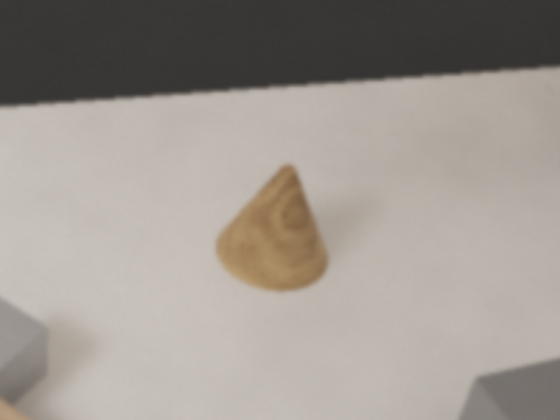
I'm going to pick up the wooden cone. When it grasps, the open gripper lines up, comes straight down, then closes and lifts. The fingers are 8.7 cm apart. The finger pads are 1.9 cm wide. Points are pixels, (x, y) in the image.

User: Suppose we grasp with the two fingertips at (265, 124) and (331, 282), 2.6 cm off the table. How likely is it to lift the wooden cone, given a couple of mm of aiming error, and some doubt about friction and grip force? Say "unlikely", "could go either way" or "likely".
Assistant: likely
